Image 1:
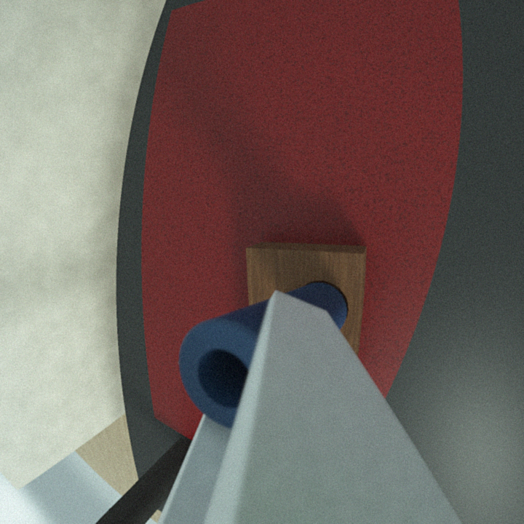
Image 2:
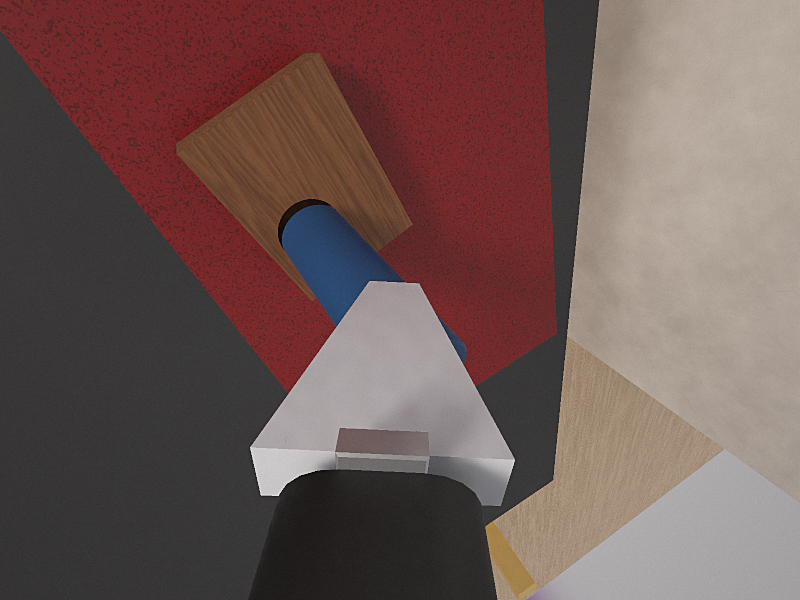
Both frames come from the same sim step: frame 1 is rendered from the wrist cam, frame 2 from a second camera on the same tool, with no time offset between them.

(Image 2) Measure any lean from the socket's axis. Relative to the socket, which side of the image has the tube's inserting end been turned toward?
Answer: Left
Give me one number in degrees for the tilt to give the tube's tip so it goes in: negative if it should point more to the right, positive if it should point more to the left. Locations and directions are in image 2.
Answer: -6°
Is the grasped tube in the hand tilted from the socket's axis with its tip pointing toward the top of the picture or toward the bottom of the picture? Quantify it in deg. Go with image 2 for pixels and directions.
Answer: up, 10°
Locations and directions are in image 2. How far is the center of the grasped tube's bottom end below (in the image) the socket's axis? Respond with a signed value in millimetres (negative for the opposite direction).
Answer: 0.0
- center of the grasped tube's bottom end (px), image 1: (318, 310)
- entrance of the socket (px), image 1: (320, 307)
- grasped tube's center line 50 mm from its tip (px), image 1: (293, 330)
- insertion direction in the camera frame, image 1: [0.42, -0.22, 0.88]
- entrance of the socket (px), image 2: (311, 231)
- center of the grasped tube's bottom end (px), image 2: (314, 235)
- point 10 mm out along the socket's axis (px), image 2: (316, 237)
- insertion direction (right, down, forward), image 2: [-0.44, -0.48, 0.76]
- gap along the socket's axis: 6.6 mm
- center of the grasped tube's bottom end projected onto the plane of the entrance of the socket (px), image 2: (311, 231)
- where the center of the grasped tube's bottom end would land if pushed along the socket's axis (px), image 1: (320, 307)
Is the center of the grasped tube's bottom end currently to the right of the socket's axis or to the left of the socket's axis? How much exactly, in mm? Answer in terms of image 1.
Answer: 0.0 mm
